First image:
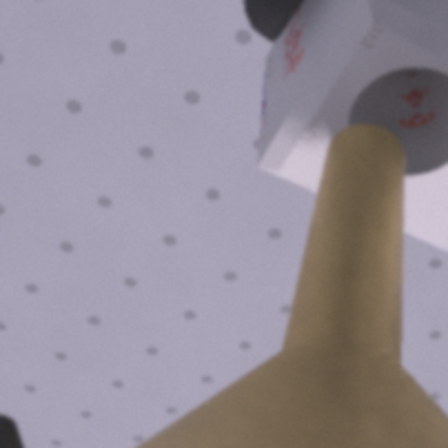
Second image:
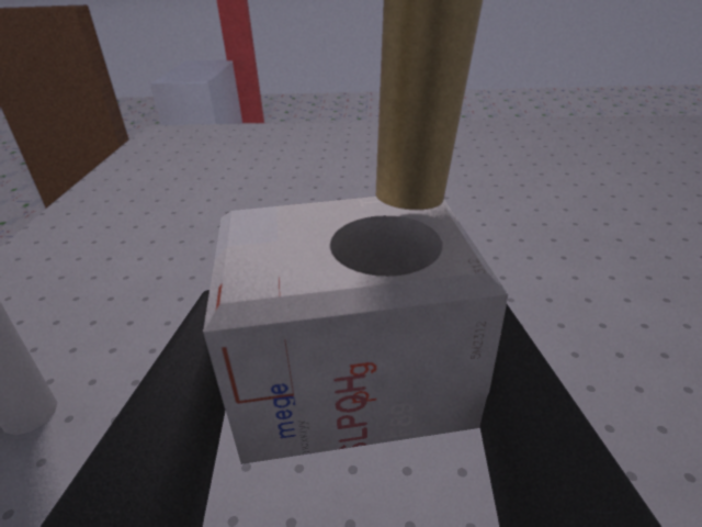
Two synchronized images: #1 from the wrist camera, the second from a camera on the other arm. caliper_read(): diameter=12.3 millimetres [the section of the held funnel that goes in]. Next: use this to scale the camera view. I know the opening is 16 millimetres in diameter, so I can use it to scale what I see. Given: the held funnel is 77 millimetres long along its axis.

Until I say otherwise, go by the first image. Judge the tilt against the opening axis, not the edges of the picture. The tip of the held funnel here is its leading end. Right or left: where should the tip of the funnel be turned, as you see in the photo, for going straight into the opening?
left
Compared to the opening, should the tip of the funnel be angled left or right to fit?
Left.
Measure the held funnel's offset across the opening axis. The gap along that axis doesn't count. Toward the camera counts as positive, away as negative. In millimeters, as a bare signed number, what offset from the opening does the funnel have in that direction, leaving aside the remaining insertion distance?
-1
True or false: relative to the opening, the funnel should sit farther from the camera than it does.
False
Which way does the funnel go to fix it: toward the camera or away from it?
Toward the camera, 1 mm.
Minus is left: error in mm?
-6 mm
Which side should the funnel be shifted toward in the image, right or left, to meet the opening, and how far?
Right, 6 mm
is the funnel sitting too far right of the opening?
no
